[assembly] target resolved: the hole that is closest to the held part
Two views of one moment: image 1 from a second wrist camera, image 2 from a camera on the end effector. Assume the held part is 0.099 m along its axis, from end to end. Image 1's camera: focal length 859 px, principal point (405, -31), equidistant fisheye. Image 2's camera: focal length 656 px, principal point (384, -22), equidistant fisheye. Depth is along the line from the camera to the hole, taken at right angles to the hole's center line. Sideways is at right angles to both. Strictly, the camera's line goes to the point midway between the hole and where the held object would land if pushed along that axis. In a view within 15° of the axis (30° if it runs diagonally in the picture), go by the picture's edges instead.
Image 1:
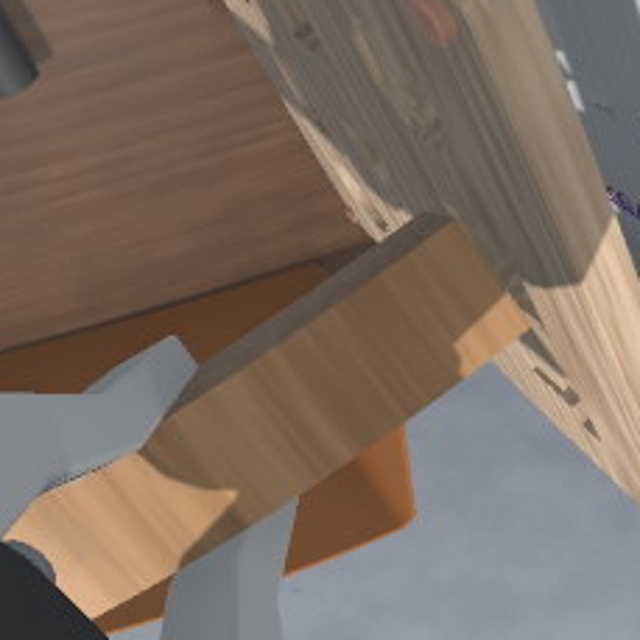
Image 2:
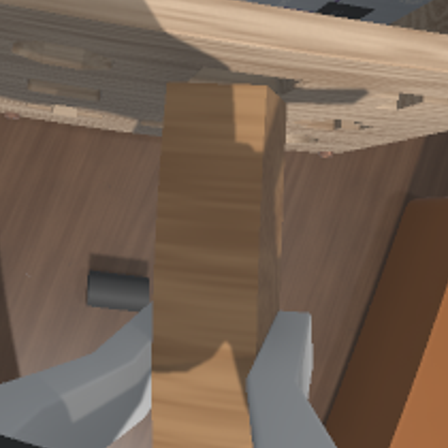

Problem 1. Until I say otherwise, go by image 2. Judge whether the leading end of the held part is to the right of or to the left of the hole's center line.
left
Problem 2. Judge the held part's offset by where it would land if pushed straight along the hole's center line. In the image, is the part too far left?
Yes
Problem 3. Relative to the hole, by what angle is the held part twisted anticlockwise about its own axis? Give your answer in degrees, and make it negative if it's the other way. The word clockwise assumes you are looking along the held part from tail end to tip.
29
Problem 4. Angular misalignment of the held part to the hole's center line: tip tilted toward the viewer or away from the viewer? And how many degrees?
0°
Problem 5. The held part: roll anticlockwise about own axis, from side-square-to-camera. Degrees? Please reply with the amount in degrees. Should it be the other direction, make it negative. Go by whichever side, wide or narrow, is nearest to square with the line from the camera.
17
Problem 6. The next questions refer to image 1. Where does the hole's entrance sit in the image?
(492, 267)
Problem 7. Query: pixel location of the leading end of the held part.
(474, 265)
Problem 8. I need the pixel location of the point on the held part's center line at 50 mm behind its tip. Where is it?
(191, 462)
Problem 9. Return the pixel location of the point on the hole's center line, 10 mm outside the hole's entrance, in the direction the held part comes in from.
(438, 307)
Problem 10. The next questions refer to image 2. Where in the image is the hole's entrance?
(243, 84)
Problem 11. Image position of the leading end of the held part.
(230, 93)
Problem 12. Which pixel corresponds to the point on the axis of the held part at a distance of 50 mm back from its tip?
(218, 353)
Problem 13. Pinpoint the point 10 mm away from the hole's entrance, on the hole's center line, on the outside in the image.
(240, 135)
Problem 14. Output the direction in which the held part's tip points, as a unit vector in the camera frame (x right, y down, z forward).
[0.02, -0.93, 0.36]
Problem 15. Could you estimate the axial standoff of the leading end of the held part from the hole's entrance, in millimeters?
2.3 mm
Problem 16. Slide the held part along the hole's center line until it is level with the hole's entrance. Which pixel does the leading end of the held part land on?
(230, 82)
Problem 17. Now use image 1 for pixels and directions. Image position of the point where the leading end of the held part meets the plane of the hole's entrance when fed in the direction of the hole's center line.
(486, 256)
